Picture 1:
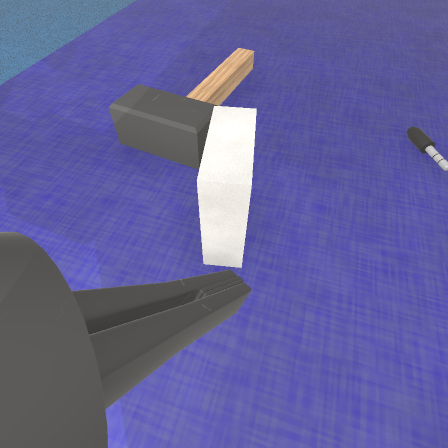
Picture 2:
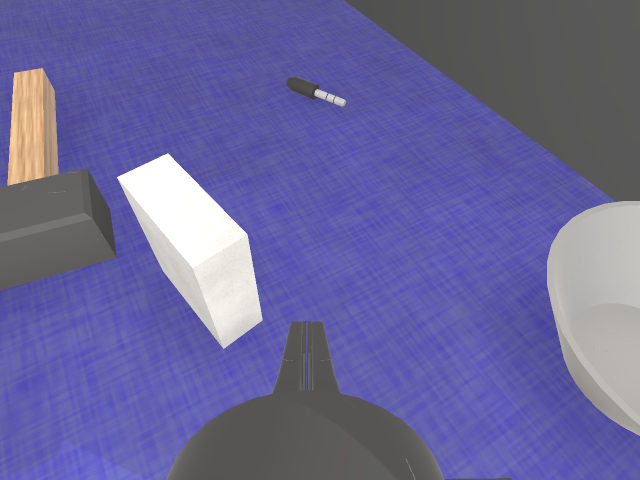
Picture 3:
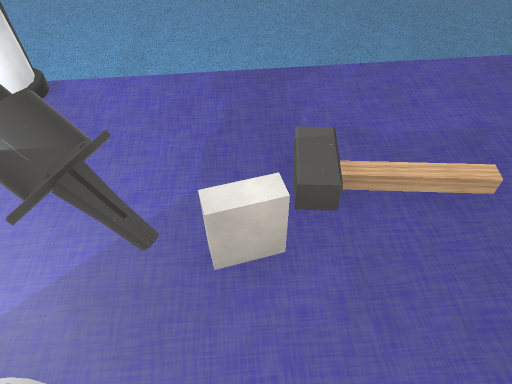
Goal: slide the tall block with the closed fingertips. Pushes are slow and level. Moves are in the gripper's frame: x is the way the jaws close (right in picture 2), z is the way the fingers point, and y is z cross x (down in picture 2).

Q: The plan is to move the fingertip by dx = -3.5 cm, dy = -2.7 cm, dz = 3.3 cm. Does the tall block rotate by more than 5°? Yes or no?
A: Yes
